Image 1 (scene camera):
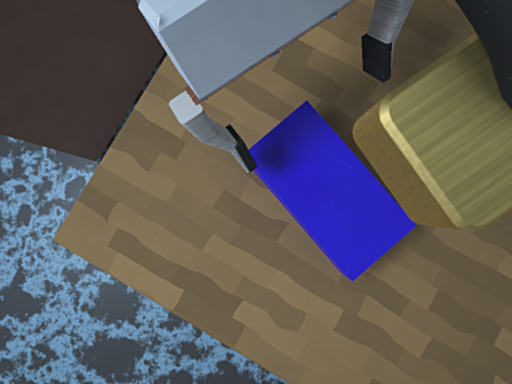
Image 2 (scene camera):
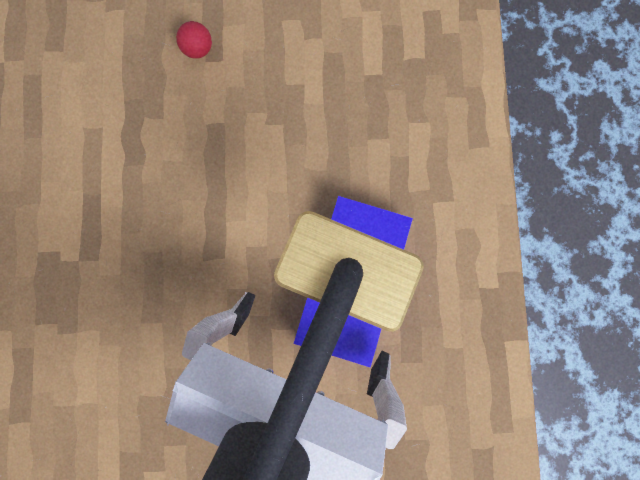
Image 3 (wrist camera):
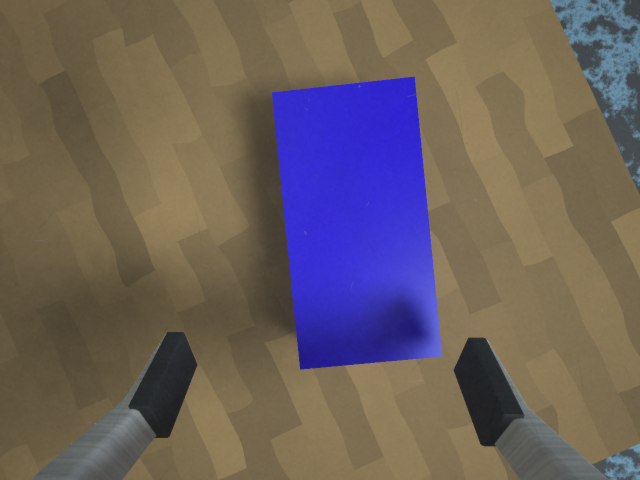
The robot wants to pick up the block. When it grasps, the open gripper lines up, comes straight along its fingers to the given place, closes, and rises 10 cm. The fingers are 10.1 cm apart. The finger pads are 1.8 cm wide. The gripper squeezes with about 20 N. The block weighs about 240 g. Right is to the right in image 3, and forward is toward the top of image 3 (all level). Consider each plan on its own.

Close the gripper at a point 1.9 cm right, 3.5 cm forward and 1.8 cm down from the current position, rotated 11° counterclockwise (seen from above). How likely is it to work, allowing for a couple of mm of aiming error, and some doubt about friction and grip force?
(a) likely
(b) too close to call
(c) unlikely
a

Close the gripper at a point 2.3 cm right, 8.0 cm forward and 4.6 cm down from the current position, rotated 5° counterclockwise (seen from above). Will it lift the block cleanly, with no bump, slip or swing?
Yes

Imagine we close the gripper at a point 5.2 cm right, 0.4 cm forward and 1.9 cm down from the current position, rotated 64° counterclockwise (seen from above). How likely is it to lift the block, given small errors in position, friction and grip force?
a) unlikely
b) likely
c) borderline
a

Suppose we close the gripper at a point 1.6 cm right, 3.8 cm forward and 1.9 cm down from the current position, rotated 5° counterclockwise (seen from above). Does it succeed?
Yes.

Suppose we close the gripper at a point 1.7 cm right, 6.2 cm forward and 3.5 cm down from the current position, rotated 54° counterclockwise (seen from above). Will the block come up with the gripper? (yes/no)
no

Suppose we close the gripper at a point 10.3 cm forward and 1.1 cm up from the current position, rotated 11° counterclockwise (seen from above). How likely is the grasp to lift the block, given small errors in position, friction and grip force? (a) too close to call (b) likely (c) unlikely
c
